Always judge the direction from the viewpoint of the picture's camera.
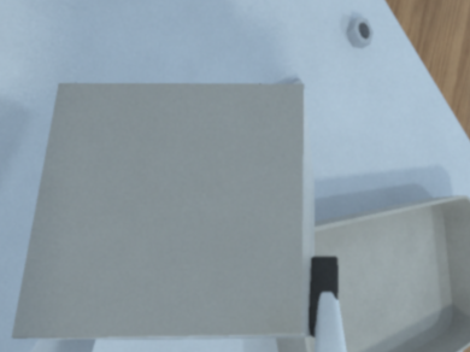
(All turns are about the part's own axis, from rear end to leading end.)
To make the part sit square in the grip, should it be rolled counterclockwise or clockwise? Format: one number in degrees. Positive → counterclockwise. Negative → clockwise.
+1.4
